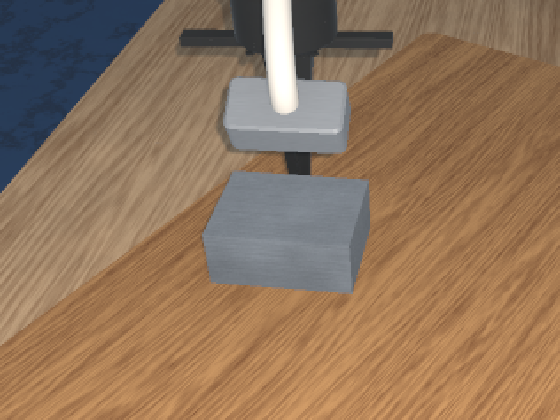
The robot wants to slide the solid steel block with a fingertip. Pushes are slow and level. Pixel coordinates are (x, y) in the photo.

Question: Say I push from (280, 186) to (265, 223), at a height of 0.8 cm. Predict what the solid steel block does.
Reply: It slides, and turns counterclockwise by about 15° (seen from above).
